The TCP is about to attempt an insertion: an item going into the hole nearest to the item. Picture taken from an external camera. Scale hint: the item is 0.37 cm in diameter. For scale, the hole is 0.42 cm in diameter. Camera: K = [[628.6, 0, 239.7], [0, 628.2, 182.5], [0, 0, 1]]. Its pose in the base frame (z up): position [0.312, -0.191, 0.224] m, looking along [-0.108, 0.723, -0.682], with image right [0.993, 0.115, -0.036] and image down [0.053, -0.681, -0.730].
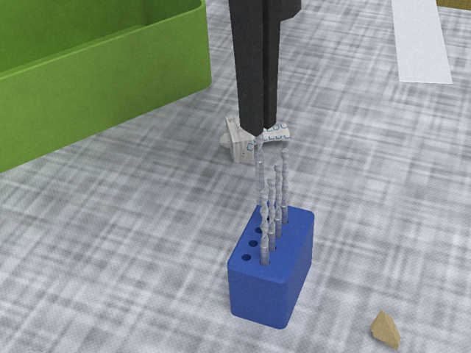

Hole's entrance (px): (259, 229)
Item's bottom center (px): (260, 203)
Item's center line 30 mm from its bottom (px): (259, 153)
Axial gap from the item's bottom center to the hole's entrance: 1.59 cm
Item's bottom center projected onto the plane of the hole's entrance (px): (261, 226)
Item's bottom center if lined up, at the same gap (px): (259, 206)
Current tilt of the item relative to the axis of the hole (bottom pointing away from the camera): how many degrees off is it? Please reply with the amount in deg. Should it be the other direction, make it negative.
0
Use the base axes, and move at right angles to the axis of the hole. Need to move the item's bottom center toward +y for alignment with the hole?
No
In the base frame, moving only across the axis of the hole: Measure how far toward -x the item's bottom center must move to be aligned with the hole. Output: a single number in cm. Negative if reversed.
0.05
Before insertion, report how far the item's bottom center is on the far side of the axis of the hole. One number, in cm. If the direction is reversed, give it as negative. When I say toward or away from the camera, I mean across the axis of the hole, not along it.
0.20
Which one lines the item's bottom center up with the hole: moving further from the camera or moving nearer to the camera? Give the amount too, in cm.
Nearer, 0.20 cm
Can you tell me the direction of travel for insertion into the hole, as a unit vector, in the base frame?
[0.00, 0.00, -1.00]
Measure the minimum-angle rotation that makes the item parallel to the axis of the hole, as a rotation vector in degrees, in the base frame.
[0, 0, 0]
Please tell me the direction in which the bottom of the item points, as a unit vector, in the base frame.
[0.00, 0.00, -1.00]
